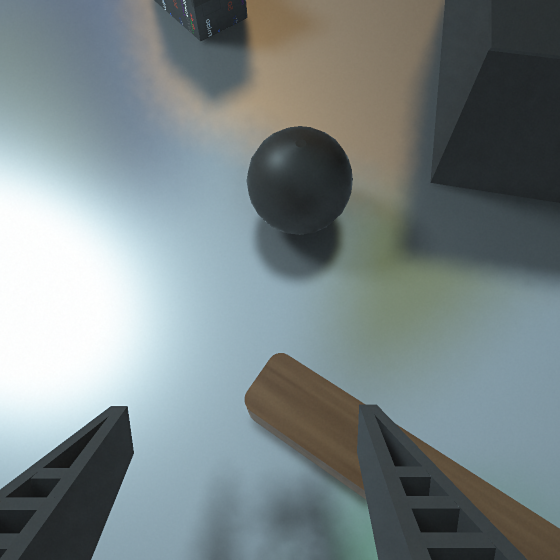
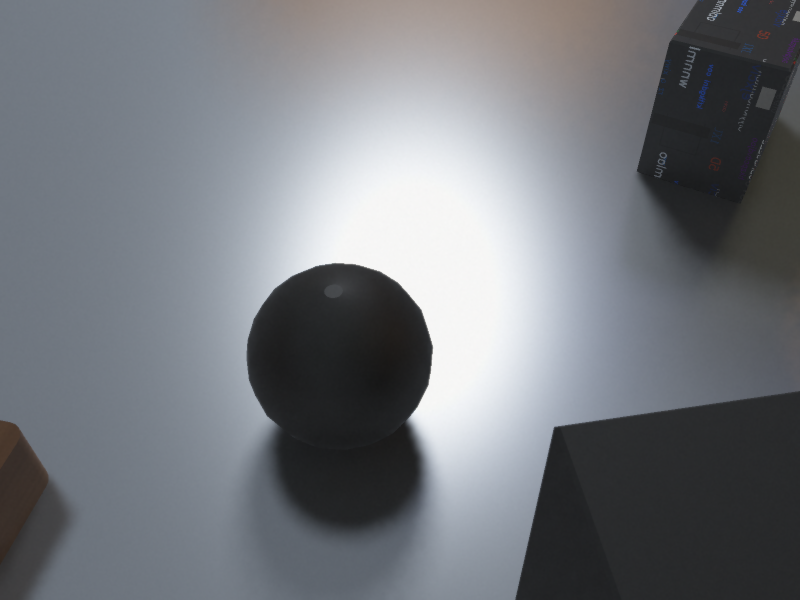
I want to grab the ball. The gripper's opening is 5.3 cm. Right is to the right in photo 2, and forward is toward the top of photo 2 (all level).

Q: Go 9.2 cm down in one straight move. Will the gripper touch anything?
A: Yes
